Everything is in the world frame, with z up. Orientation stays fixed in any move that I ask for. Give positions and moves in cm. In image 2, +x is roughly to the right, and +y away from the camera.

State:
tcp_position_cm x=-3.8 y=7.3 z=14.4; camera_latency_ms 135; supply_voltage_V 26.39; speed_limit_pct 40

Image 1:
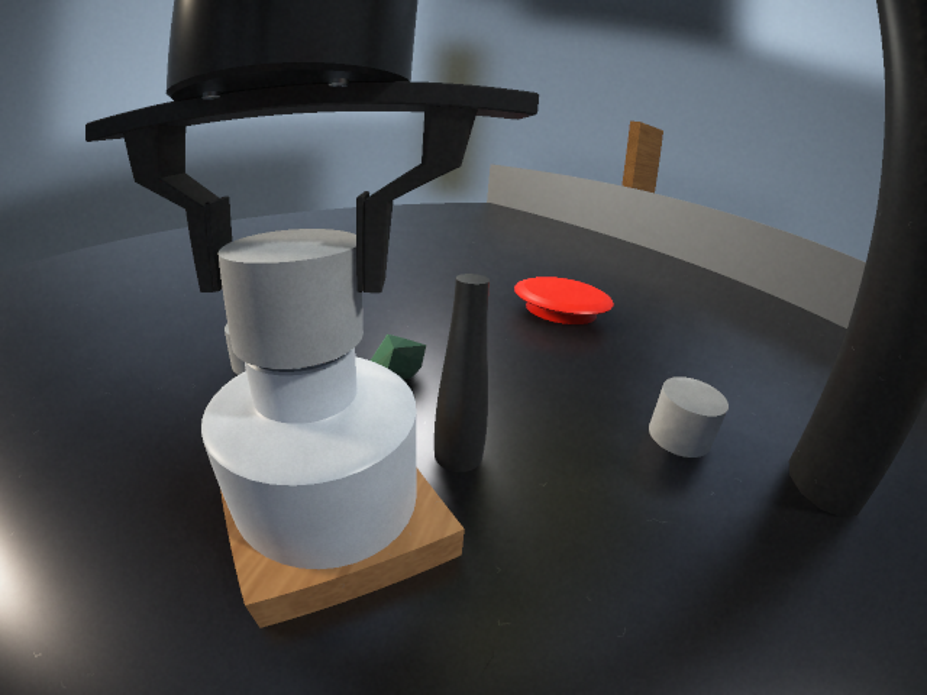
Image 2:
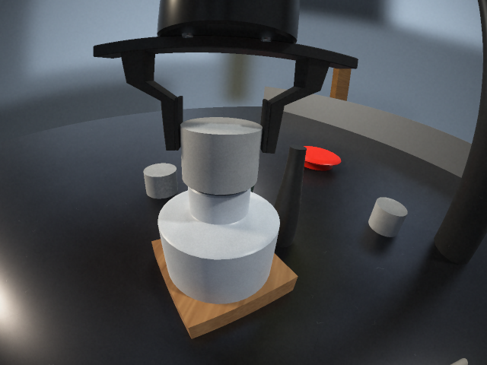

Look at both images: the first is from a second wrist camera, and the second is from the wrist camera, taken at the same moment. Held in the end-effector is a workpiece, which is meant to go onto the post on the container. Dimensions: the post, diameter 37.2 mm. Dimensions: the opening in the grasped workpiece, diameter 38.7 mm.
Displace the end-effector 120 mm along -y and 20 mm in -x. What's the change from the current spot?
x=-2.0 y=-12.0 z=0.0
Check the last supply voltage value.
26.39 V
